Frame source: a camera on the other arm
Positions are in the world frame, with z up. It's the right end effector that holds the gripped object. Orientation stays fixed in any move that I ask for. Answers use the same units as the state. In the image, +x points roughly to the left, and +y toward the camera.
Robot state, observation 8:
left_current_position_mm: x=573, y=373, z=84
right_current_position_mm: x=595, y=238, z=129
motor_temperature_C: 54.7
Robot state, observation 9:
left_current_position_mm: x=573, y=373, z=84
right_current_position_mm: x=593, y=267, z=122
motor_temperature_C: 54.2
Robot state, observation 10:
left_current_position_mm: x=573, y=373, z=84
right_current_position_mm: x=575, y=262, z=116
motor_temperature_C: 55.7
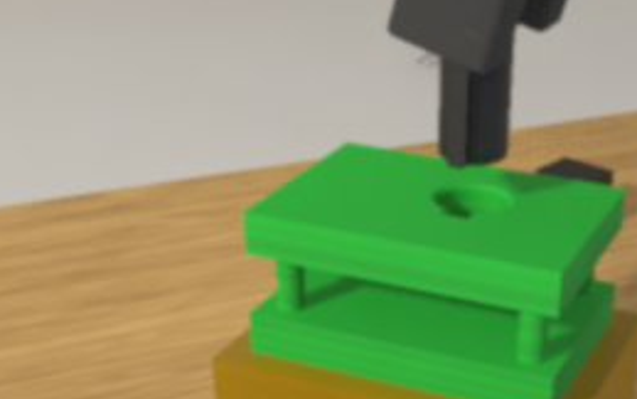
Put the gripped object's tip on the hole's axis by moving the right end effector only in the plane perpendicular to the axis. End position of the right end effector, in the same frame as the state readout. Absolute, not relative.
x=575, y=262, z=116
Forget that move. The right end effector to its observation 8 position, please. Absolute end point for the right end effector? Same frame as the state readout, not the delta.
x=595, y=238, z=129
